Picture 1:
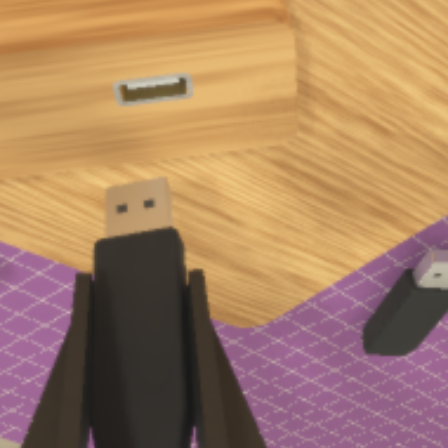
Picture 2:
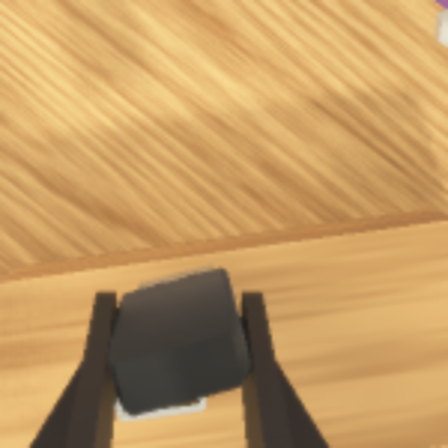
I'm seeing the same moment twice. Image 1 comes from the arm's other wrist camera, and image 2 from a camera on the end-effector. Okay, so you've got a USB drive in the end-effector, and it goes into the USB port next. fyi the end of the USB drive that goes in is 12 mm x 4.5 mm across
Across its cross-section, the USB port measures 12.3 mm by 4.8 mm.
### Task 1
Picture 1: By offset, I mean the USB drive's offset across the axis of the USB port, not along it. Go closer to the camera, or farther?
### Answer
Closer.
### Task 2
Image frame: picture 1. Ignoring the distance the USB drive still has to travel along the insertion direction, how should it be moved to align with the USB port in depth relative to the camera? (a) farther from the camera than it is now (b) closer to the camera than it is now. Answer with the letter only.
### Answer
b
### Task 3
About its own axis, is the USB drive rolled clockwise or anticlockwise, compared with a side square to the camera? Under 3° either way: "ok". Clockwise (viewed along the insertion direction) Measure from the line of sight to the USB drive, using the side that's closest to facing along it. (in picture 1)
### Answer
Anticlockwise
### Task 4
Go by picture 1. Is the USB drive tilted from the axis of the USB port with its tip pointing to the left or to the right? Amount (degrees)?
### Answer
1° right
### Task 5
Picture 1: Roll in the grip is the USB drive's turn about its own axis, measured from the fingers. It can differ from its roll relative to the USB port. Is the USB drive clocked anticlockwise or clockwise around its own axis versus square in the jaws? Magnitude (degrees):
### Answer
15° anticlockwise
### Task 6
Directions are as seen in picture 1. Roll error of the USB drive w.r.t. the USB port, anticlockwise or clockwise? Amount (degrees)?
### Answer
7° anticlockwise
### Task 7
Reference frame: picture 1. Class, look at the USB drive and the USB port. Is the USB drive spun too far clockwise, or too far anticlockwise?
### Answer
anticlockwise
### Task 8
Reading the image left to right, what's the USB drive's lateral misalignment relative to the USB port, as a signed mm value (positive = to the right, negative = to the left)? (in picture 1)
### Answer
-3.7 mm
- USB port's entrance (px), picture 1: (153, 89)
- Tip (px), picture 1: (138, 187)
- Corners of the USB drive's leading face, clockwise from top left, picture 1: (105, 186), (165, 175), (171, 188), (111, 199)
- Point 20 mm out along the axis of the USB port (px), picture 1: (158, 178)
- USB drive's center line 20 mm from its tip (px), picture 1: (140, 282)
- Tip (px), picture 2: (179, 287)
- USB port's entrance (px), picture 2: (159, 394)
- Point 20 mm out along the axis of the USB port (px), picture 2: (154, 435)
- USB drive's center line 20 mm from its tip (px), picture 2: (179, 316)
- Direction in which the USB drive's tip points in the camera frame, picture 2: [0.00, 0.05, 1.00]
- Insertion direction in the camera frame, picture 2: [0.02, 0.04, 1.00]
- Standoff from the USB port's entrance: 8.4 mm
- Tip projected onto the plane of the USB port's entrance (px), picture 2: (180, 277)
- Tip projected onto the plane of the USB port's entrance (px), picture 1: (137, 152)
